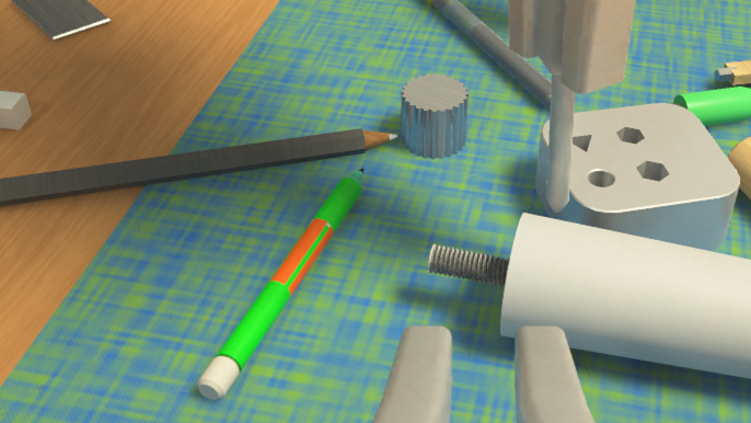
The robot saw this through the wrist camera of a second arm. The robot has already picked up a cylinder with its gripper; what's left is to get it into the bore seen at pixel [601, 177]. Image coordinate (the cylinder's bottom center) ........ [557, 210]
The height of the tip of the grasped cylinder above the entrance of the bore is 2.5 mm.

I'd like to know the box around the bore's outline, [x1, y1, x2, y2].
[587, 169, 614, 186]

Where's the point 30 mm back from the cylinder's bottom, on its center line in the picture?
[561, 116]

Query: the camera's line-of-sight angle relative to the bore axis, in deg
51°

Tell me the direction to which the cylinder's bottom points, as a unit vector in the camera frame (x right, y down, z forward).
[0.00, 0.84, 0.54]

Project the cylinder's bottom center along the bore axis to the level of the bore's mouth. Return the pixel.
[556, 217]

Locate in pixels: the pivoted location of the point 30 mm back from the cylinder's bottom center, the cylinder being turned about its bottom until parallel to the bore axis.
[568, 122]

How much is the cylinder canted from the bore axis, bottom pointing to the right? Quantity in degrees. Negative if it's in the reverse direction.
4

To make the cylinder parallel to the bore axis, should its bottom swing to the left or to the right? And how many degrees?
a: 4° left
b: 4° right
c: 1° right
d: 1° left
a

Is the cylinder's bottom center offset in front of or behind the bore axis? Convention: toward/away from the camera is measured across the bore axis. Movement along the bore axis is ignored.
in front

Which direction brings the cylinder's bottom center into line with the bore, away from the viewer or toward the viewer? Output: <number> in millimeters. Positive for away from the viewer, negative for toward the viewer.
20.1

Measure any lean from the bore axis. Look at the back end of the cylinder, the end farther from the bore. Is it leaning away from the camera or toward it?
Away

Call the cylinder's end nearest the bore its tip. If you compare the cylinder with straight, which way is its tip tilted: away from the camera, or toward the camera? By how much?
Toward the camera, 5 degrees
